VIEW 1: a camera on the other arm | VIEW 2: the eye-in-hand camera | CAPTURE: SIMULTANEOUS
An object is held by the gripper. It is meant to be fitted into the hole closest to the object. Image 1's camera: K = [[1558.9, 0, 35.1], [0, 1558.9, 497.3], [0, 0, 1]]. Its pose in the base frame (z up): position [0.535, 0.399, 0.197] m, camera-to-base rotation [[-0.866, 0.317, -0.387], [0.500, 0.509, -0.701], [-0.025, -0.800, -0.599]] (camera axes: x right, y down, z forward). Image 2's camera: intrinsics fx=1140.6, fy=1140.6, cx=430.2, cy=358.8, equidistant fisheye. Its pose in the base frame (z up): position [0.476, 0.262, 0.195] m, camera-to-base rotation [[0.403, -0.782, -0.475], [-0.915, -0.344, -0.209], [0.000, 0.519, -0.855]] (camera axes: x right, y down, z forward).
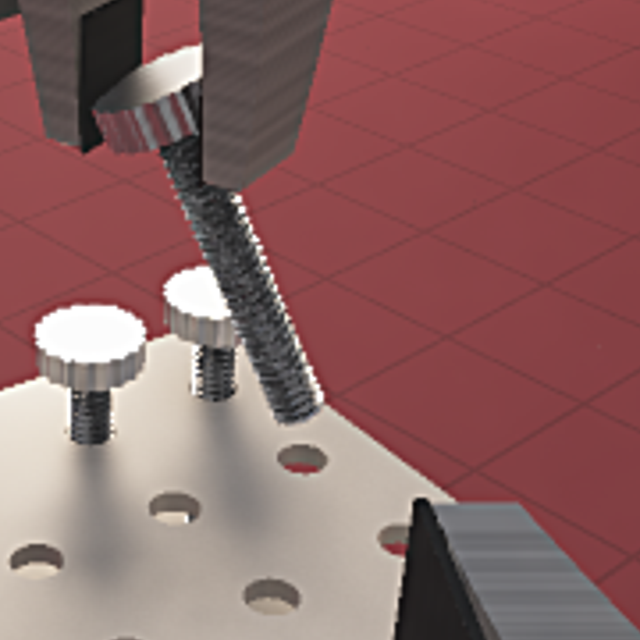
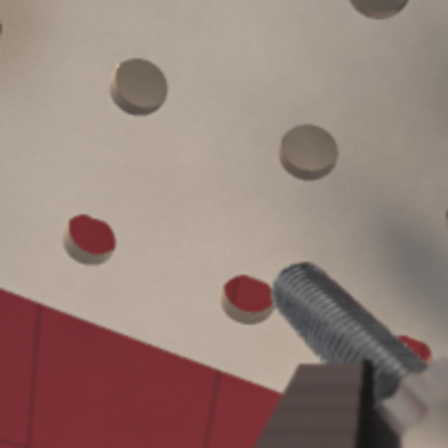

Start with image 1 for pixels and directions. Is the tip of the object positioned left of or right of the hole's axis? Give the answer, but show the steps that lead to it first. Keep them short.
Leading end at [300, 412], hole at [272, 596]
Gap along the axis ≈ 30.1 mm
Pushed straight in, it lands at [285, 569]
Its miss has a component of 11.0 px right
Scale that way ≈ 6.43 px/mm
Offset = 11.0 / 6.43 = 1.7 mm
=> Right

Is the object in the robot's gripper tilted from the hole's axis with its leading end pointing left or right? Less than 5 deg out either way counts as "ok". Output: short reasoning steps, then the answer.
Leading end at [300, 412]
50 mm back along its center line: [169, 106]
If it were straight, that would be at [330, 87]
The difference has a component of 159.7 px left
At about 7.68 px/mm, that's 159.7 / 7.68 = 20.8 mm
Its back end leans asin(20.8 / 50) = 25° that way, so its leading end points right
=> Right

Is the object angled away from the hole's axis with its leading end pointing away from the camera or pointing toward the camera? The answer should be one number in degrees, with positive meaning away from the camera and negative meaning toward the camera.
-3

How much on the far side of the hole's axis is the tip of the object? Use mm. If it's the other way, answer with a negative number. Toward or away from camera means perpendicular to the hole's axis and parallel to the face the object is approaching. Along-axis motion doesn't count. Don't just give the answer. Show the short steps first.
Image 1: leading end at [300, 412], hole at [272, 596]
Image 2: leading end at [299, 290], hole at [308, 152]
Let g be the gap along the axis, d the offset away from image 1's camera, and s the offset to the right in image 1
s ≈ 1.7 mm
In image 1 it looks 27.5 mm out along the axis: 0.76 g + 0.65 d = 27.5
In image 2 it looks 3.4 mm across the axis (right is positive): 0.68 d - 0.74 s = 3.4
Solving: g = 30.3 mm, d = 6.8 mm
=> +6.8
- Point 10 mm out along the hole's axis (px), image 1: [276, 546]
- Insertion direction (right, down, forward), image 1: [0.02, 0.80, 0.60]
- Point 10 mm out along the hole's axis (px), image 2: [301, 178]
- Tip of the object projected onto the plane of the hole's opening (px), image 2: [320, 196]

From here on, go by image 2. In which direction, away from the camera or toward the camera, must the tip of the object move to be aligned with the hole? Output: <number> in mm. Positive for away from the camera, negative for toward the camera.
-6.4

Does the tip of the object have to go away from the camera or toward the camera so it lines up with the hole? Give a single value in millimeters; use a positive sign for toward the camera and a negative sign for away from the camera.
+6.4
